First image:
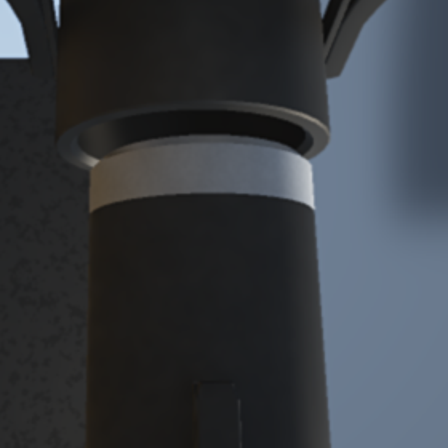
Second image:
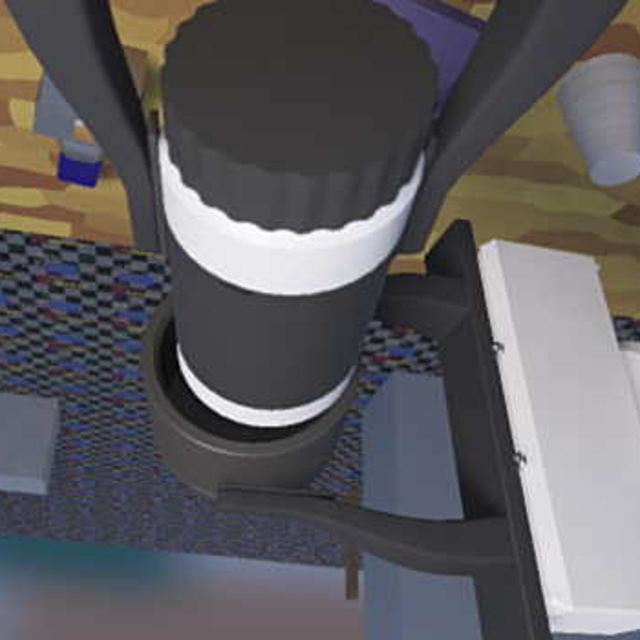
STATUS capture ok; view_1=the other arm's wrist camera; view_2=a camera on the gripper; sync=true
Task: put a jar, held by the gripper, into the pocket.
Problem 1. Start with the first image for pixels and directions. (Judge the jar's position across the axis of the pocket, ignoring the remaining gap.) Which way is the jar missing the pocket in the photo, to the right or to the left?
It's missing it to the right.
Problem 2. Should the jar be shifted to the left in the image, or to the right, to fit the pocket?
It should be shifted to the left.
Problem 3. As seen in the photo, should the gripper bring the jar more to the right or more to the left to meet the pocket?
It should bring it more to the left.
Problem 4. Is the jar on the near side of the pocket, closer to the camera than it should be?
Yes
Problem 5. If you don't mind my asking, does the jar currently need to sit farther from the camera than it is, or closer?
farther
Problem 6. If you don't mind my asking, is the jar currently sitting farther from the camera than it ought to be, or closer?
closer
